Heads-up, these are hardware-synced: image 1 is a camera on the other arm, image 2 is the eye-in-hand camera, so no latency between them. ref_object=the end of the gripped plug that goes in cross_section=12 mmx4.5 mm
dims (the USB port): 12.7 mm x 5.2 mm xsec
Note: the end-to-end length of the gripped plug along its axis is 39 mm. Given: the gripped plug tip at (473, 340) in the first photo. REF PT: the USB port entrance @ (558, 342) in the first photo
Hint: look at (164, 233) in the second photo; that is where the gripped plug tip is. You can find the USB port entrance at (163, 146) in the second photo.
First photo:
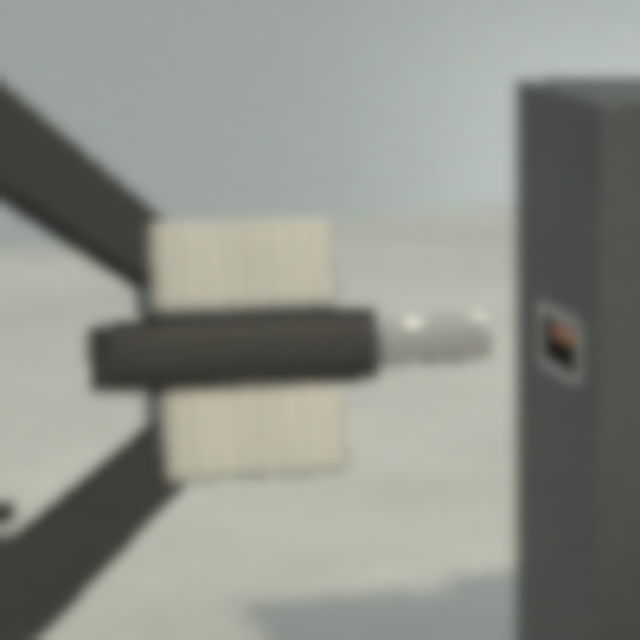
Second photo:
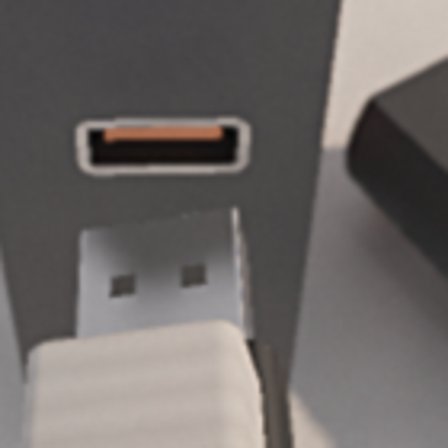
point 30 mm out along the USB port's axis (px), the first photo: (281, 357)
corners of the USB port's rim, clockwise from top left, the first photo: (540, 308), (577, 328), (577, 378), (540, 356)
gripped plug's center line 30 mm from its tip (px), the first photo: (189, 354)
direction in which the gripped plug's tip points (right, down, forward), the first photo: [0.94, -0.08, 0.34]
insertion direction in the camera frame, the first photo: [0.94, -0.08, 0.34]
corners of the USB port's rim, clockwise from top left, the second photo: (85, 127), (240, 124), (238, 165), (89, 167)
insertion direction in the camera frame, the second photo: [-0.02, -0.70, 0.71]
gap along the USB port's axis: 0.94 cm
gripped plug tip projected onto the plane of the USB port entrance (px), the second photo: (162, 140)
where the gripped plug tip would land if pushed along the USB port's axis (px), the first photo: (558, 335)
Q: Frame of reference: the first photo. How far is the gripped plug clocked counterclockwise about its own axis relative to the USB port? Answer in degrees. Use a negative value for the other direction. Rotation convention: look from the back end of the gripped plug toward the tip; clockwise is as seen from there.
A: 13
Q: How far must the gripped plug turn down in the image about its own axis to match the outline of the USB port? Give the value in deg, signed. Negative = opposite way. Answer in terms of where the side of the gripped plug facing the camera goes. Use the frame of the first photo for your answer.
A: 13
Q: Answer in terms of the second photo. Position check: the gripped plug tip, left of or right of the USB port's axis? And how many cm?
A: 0.00 cm
